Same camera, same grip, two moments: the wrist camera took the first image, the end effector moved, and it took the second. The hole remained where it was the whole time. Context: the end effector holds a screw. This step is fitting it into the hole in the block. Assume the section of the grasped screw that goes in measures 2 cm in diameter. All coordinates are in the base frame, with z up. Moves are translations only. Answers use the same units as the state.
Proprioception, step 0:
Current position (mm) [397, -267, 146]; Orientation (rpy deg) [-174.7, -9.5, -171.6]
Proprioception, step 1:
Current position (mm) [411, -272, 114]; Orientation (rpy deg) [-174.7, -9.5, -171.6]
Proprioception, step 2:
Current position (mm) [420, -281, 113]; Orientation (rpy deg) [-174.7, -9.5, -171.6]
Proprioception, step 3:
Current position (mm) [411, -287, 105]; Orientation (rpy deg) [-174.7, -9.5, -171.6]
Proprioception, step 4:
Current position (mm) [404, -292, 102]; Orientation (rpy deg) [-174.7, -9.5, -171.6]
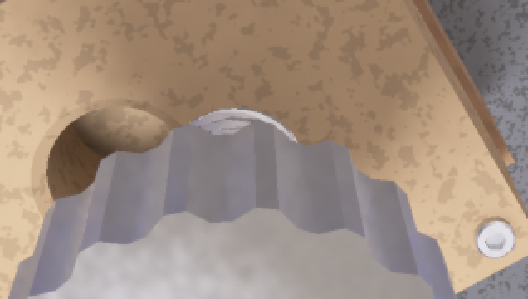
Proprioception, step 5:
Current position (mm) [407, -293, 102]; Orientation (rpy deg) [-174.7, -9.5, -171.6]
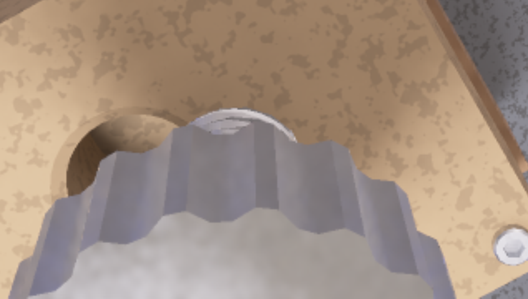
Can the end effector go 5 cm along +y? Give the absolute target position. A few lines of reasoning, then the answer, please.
Now at [407, -293, 102]
Move by [0, 50, 0]
x: 407 + 0 = 407
y: -293 + 50 = -243
z: 102 + 0 = 102
So: [407, -243, 102]
